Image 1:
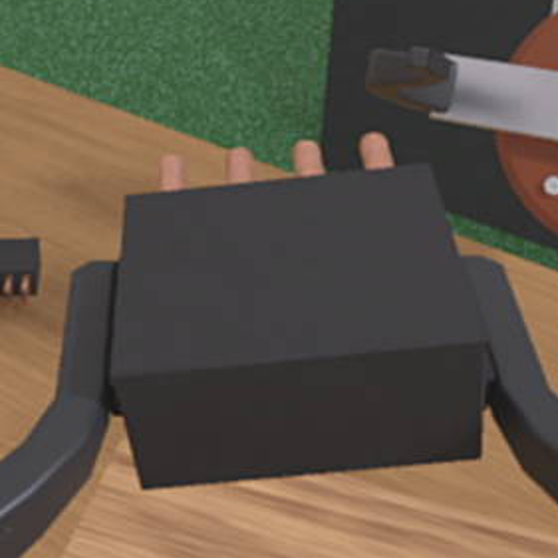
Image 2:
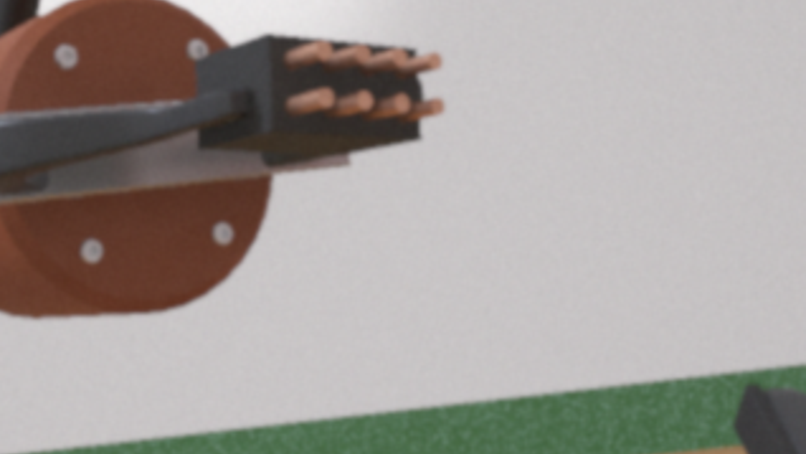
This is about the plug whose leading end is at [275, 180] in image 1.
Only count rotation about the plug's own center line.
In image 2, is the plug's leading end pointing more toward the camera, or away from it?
toward
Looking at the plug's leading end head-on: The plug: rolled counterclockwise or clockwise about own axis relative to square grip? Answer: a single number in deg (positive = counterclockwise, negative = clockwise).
-7
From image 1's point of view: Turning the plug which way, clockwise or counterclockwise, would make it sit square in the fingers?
clockwise
